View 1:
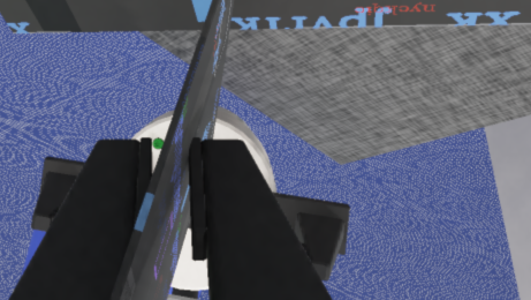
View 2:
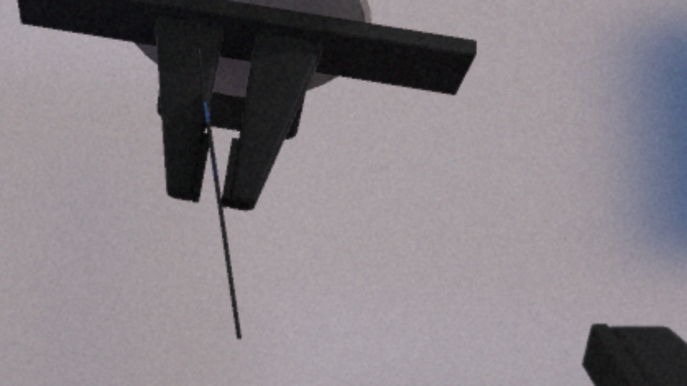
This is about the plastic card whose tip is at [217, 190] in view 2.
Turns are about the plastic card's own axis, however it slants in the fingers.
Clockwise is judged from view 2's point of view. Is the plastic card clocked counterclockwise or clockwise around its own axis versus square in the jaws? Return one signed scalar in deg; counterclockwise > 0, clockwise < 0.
18

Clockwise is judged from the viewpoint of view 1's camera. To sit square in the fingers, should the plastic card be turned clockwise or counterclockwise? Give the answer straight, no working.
Counterclockwise

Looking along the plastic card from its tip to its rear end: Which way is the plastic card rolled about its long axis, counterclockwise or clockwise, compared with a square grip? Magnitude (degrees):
Counterclockwise, 18°
